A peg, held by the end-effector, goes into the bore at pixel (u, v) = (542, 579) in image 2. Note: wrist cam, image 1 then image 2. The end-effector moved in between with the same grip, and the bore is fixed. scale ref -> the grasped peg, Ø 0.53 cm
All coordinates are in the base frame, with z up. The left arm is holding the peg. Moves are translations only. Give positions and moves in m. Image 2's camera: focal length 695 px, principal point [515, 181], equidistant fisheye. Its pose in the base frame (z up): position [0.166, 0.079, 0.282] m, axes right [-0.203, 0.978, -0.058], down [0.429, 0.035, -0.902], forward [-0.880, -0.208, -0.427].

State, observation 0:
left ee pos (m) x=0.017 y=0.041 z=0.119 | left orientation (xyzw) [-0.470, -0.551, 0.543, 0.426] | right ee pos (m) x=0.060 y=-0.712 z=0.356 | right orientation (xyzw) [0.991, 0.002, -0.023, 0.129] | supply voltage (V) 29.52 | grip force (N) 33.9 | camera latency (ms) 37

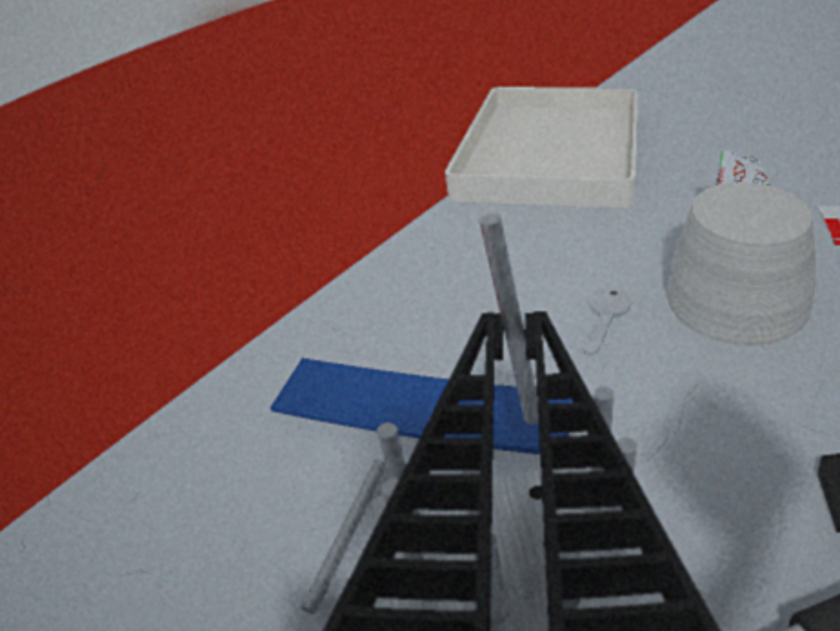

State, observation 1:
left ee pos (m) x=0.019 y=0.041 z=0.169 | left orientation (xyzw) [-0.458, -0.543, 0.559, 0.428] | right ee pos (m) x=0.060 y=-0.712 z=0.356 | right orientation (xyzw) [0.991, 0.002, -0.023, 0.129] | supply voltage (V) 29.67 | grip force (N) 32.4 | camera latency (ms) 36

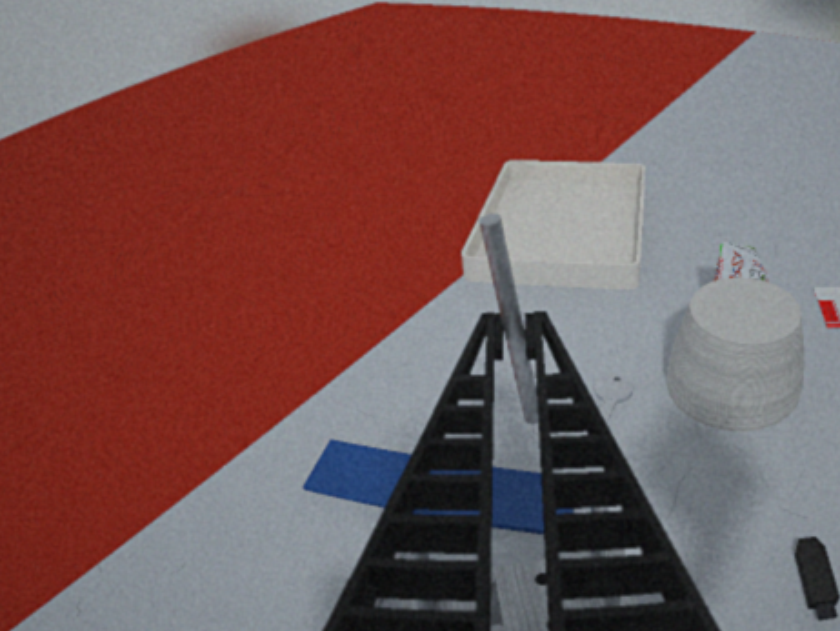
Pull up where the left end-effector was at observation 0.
x=0.017 y=0.041 z=0.119
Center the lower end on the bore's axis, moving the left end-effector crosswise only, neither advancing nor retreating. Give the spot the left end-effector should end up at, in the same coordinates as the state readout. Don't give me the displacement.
x=0.030 y=0.043 z=0.169
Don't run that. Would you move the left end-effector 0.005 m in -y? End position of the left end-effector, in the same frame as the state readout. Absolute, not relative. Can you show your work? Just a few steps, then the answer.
Now at x=0.019 y=0.041 z=0.169
Move by x=0.000 y=-0.005 z=0.000
x: 0.019 + 0.000 = 0.019
y: 0.041 - 0.005 = 0.036
z: 0.169 + 0.000 = 0.169
Answer: x=0.019 y=0.036 z=0.169
